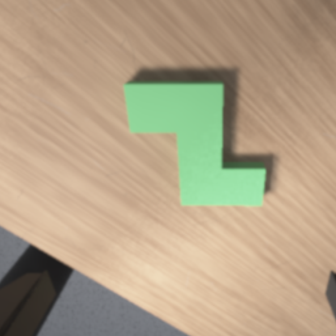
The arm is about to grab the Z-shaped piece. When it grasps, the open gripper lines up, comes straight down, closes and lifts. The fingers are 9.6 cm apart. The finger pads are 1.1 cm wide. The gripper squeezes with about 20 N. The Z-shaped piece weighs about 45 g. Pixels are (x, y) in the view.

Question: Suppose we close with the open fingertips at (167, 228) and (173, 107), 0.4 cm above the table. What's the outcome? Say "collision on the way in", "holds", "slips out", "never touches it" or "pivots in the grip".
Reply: collision on the way in
